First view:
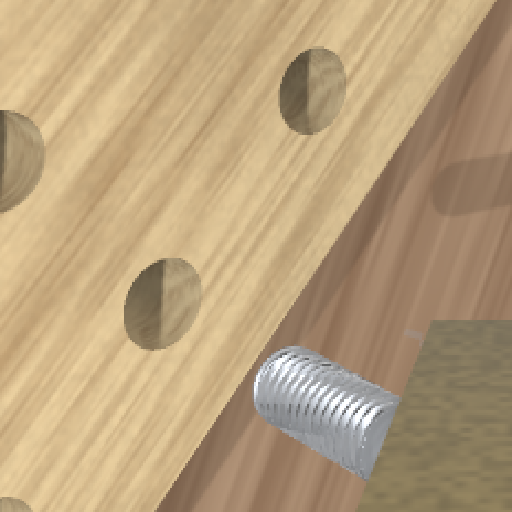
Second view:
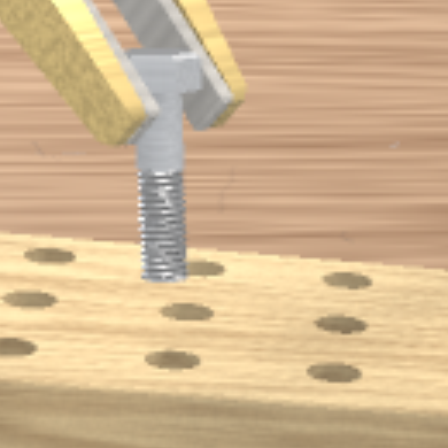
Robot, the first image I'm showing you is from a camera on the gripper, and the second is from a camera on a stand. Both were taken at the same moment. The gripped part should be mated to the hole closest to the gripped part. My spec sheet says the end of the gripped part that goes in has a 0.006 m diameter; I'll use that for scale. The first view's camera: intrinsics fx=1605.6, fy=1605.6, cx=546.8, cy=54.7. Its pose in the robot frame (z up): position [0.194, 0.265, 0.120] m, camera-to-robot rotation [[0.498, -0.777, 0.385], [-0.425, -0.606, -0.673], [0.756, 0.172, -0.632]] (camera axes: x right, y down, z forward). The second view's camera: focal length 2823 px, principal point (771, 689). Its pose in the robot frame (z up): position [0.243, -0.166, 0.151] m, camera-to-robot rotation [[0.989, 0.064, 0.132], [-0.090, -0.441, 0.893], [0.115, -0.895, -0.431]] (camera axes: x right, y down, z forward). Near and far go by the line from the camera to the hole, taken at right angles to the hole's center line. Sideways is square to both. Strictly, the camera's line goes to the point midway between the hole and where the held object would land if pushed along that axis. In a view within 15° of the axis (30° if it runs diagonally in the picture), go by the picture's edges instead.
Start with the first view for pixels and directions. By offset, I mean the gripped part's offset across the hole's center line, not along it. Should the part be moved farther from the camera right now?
No
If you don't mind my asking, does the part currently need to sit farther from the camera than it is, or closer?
closer
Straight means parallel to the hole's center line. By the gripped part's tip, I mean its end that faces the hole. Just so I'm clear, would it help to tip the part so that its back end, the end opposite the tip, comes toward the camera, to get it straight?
No
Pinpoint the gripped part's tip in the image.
(285, 383)
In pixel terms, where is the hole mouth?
(163, 304)
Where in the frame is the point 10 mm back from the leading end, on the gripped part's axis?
(363, 427)
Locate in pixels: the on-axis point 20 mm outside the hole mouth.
(340, 383)
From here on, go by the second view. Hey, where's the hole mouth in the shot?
(172, 360)
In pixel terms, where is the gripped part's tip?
(165, 278)
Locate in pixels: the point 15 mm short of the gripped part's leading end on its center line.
(160, 158)
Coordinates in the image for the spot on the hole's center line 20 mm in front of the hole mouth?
(176, 209)
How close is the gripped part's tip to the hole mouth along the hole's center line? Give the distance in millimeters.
12 mm
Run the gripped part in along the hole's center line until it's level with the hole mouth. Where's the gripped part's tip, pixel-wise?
(163, 369)
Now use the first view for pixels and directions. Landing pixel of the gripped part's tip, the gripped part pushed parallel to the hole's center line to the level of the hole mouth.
(184, 337)
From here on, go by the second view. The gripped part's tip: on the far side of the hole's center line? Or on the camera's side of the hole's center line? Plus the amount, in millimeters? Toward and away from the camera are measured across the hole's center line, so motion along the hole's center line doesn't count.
4 mm to the camera's side
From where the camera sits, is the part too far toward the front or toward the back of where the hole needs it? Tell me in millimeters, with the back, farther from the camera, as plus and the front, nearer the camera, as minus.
-4 mm
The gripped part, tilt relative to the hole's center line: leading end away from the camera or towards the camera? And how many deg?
8° towards
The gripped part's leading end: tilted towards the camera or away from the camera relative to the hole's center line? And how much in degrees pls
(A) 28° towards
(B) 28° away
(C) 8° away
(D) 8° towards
D
